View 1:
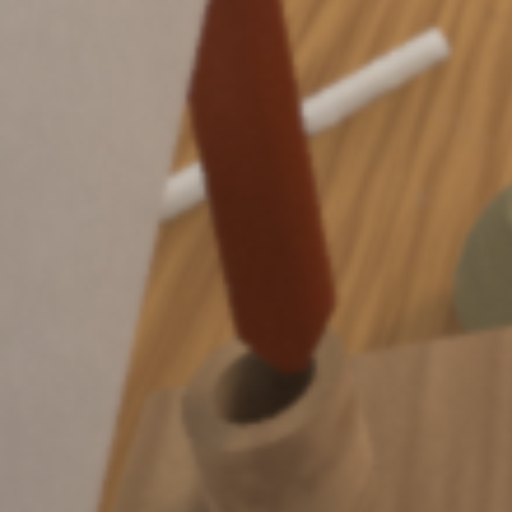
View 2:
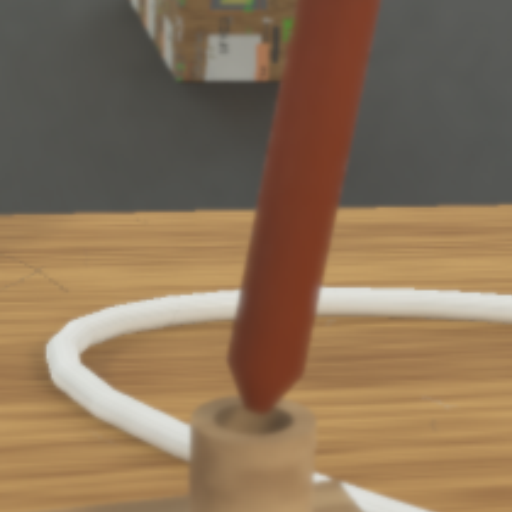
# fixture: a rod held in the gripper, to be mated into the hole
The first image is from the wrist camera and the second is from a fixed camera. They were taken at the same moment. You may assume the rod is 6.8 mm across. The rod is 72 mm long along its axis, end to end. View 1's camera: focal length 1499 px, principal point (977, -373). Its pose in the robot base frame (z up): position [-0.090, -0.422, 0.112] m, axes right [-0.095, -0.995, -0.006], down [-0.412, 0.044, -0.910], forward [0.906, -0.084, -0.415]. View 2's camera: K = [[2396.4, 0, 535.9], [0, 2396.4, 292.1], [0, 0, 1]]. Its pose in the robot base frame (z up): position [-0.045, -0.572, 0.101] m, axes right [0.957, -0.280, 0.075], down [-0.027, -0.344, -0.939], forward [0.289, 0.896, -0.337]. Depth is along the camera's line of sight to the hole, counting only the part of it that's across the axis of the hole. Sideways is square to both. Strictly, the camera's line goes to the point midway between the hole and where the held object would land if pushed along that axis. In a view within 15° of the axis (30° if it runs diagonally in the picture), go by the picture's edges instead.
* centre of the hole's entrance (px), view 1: (264, 381)
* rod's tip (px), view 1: (295, 361)
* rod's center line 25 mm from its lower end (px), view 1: (236, 56)
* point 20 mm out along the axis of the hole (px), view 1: (204, 174)
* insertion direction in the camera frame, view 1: [0.01, 0.91, 0.41]
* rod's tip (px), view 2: (256, 408)
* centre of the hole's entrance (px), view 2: (253, 419)
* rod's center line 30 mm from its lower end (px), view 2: (322, 80)
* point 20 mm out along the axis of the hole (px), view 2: (261, 205)
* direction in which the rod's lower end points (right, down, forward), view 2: [-0.22, 0.94, 0.27]
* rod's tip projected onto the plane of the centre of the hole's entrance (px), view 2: (255, 431)
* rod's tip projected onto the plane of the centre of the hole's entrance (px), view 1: (301, 381)
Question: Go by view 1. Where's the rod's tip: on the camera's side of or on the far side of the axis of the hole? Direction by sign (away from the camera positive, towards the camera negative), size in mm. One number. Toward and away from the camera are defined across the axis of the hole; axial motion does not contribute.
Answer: -2
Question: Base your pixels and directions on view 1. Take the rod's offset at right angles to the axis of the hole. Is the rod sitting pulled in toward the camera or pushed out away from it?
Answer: Pulled in toward the camera, 2 mm.
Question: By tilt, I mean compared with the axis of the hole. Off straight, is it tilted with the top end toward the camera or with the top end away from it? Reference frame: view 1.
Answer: Top away
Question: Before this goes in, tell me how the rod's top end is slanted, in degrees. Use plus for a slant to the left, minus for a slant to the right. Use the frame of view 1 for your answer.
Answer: -3°
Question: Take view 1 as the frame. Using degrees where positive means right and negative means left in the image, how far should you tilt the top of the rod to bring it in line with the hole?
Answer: -3°
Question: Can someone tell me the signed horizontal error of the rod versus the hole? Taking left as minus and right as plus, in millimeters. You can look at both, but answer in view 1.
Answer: +2 mm
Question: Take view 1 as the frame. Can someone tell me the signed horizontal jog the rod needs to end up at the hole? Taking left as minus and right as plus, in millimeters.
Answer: -2 mm
